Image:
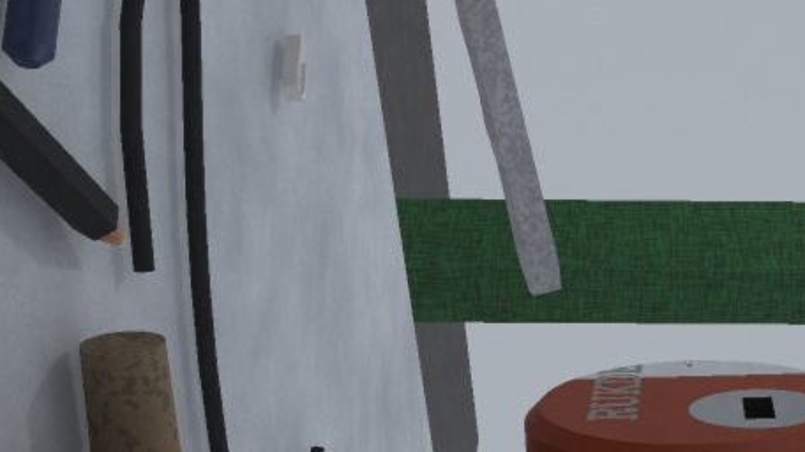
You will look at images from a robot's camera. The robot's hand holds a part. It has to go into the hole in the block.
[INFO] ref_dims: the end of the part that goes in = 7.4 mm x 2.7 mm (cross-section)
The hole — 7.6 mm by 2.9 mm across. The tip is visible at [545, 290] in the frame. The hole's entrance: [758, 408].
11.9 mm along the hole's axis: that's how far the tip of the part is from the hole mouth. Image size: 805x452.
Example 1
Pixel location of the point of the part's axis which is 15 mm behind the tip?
[506, 131]

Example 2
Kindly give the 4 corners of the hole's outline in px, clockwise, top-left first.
[741, 397], [771, 397], [776, 418], [744, 419]

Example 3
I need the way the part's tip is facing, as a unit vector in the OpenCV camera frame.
[0.20, 0.93, 0.32]

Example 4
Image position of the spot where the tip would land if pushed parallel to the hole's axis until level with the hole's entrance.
[551, 412]

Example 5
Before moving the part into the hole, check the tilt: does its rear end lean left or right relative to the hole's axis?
Left

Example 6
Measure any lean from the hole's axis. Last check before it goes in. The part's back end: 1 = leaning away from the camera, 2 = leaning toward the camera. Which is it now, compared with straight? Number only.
2

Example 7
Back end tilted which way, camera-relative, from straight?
Toward the camera.

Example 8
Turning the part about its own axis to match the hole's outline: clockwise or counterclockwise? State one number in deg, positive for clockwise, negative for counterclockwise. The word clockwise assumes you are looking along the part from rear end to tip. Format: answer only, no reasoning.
15

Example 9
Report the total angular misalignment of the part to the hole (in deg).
11
